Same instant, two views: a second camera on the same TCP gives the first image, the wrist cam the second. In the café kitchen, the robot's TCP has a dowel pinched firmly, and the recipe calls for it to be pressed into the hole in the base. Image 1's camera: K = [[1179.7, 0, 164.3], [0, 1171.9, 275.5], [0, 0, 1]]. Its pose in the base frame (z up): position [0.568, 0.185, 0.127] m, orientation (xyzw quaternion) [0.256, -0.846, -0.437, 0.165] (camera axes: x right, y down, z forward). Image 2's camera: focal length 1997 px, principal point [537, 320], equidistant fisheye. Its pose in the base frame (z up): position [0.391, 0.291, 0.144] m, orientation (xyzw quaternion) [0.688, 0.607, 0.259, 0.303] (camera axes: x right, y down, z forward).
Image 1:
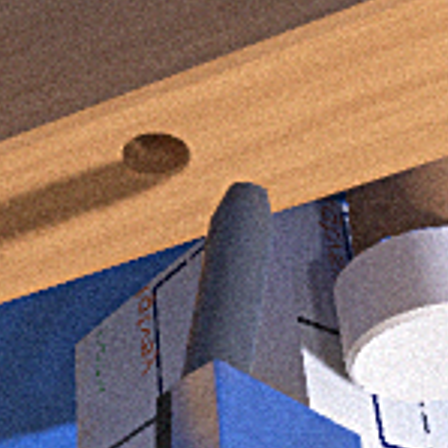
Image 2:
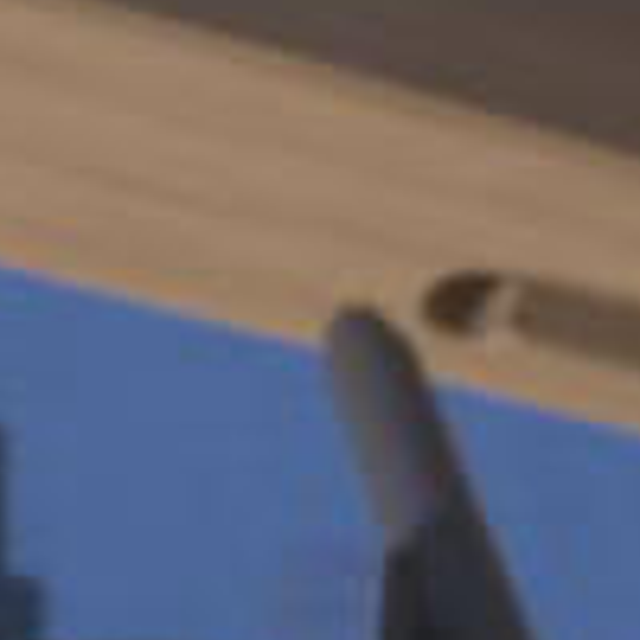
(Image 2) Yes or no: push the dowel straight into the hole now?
No. Swing the dowel's back end 19.7° to the left, pivoting on its tip. Shift the dowel 9 mm to the right and 5 mm further from the camera. Then push it straight in.
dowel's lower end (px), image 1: [248, 190]
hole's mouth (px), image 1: [154, 157]
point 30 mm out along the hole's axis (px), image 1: [169, 378]
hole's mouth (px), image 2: [474, 309]
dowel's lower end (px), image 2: [352, 325]
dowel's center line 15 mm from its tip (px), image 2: [411, 476]
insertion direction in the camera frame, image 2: [0.01, -0.73, 0.68]
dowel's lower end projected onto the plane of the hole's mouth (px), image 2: [360, 254]
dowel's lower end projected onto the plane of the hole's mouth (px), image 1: [242, 141]
